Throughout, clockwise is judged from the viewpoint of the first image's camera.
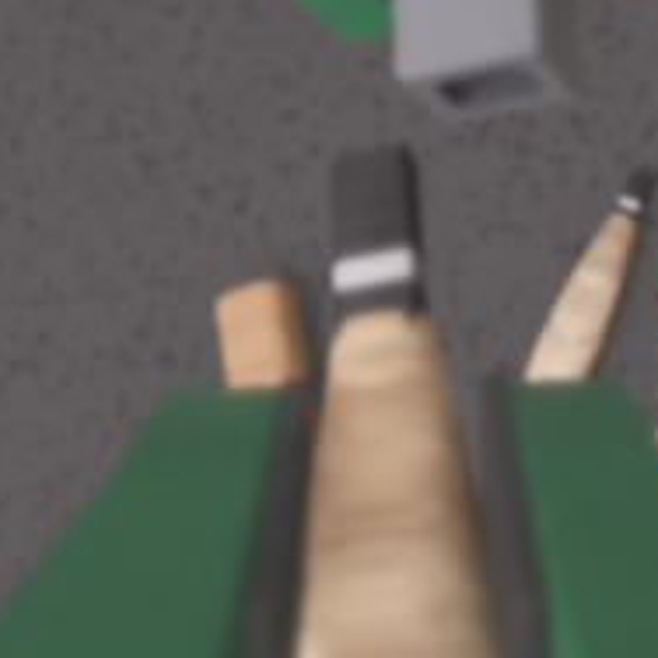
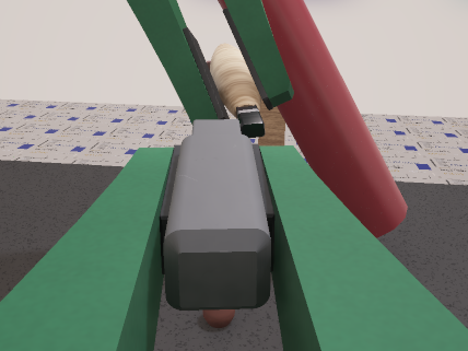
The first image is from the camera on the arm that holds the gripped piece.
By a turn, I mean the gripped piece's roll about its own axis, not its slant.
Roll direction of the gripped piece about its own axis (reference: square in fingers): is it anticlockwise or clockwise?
anticlockwise
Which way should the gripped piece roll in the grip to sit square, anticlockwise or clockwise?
clockwise
